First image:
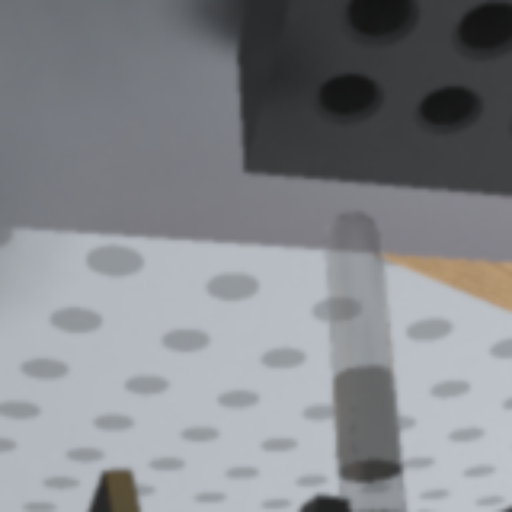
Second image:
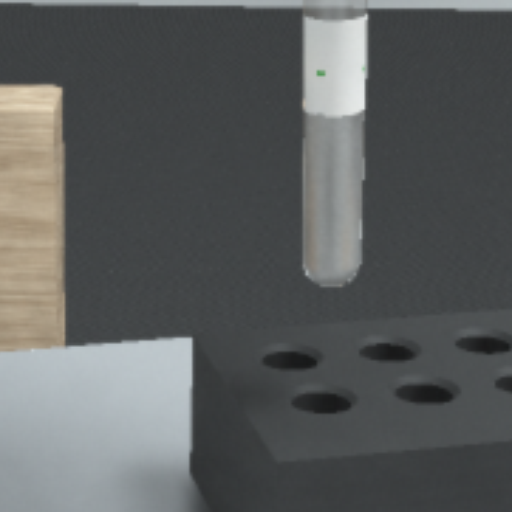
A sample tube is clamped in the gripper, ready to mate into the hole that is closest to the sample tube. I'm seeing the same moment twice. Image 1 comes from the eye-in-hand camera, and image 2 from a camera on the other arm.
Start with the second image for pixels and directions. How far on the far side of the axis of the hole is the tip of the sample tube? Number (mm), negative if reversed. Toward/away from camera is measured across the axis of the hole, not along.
-3
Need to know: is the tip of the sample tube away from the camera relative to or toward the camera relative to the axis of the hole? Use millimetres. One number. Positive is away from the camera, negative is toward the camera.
-3
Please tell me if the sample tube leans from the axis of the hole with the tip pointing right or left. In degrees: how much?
right, 2.0°
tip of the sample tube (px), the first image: (351, 218)
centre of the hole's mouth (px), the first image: (348, 99)
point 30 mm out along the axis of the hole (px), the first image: (368, 277)
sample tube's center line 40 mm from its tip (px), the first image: (371, 487)
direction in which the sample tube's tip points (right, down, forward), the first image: [-0.05, -0.91, 0.41]
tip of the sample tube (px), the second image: (331, 285)
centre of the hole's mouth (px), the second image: (321, 398)
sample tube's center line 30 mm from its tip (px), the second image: (334, 73)
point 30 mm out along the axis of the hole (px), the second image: (332, 200)
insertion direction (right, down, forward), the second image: [0.01, 0.91, 0.40]
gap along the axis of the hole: 19 mm
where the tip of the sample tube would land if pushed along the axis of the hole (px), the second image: (324, 406)
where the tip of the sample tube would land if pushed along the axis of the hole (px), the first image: (339, 112)
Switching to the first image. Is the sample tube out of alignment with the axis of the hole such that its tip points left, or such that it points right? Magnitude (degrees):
right, 1.7°
